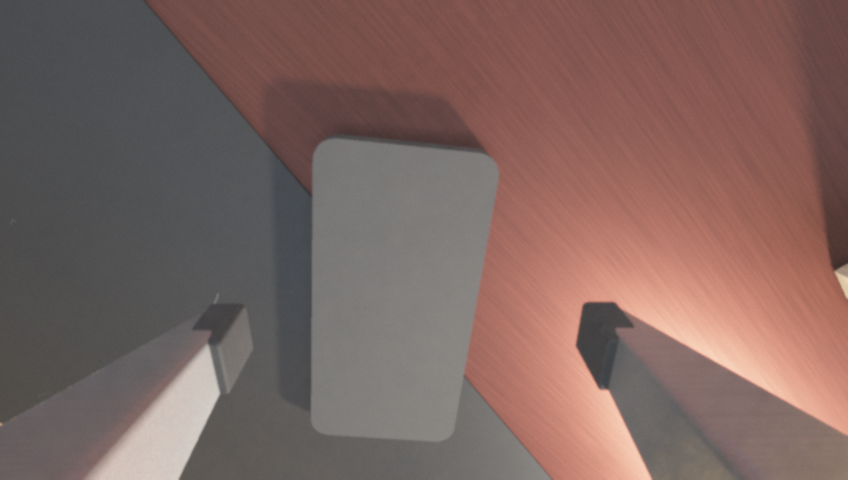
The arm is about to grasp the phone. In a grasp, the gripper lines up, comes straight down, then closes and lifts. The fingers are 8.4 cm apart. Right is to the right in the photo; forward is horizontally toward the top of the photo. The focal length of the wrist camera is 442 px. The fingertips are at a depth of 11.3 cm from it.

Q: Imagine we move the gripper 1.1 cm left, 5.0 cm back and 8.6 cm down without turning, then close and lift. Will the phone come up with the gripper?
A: Yes

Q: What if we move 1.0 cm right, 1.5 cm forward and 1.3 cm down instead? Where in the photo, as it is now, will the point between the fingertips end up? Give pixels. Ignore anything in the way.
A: [452, 251]

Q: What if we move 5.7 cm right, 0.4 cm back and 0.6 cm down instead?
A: [624, 322]

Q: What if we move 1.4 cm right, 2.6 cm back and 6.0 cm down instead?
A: [448, 293]

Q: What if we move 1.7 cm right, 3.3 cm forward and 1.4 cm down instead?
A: [479, 184]
